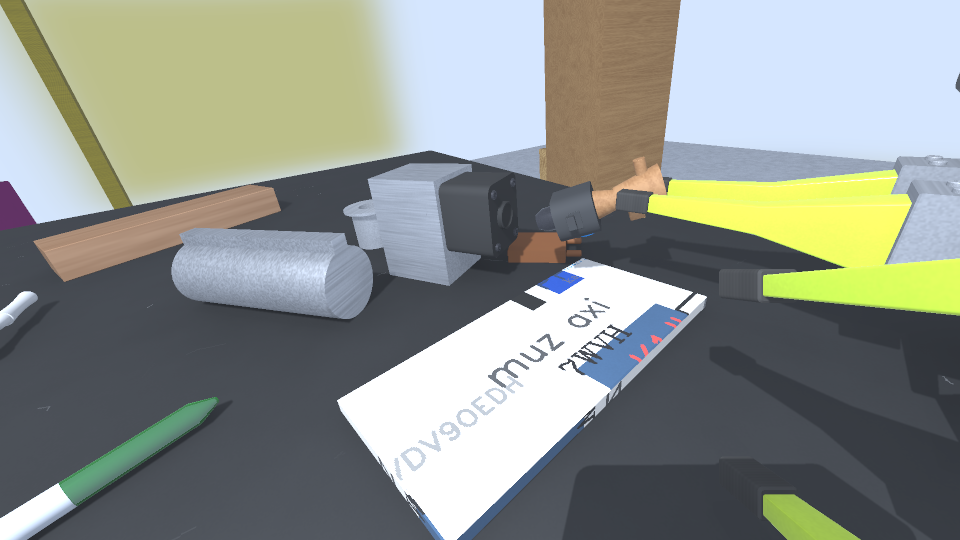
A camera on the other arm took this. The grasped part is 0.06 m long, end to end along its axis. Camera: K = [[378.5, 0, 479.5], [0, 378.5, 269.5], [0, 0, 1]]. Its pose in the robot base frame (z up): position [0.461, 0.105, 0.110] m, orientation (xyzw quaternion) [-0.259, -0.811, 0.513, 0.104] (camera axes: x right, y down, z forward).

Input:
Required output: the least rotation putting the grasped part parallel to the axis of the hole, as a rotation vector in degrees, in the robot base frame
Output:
[-15, -8, -14]
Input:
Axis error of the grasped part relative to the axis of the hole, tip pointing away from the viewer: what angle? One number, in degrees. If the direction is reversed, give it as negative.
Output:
-7
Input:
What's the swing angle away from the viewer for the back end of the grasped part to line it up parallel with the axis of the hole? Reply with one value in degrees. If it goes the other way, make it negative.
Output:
-7
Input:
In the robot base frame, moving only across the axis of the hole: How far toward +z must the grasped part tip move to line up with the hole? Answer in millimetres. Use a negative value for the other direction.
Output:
0.9
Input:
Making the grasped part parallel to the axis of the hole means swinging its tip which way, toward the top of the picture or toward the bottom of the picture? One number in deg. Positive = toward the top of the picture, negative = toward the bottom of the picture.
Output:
21
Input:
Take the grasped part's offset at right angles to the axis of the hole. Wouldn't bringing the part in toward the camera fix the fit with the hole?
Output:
No
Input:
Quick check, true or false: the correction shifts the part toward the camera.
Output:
False
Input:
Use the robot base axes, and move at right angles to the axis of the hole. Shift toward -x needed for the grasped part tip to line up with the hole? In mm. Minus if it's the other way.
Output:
3.3
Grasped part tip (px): (537, 222)
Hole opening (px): (507, 215)
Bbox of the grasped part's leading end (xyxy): [535, 214, 540, 229]
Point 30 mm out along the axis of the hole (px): (560, 219)
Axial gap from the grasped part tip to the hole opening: 19.2 mm
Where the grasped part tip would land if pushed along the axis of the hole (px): (504, 219)
